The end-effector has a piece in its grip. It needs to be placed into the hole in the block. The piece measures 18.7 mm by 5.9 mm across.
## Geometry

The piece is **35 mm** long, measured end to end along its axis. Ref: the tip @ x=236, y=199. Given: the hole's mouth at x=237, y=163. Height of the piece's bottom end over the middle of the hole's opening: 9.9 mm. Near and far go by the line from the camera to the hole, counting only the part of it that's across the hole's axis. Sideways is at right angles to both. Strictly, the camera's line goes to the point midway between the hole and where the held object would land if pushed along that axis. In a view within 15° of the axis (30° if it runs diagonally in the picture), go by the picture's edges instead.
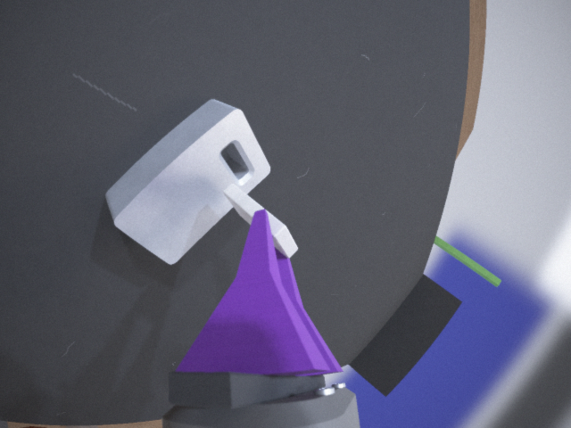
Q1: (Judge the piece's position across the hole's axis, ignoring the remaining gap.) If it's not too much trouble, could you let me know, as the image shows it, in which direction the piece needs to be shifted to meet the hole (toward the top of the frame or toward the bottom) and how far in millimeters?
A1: Toward the top of the frame, 13.3 mm
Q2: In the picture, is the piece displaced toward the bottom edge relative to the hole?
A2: Yes
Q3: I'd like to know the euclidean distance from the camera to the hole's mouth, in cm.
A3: 12.7 cm
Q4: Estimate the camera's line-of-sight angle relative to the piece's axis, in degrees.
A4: 45
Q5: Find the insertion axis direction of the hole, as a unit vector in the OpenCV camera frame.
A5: [-0.65, -0.50, 0.57]
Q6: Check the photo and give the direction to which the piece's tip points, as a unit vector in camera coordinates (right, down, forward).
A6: [-0.65, -0.50, 0.57]
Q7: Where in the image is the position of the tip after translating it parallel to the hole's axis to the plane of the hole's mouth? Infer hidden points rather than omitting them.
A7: x=224, y=189
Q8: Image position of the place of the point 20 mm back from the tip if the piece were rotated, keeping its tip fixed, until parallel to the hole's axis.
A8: x=262, y=222
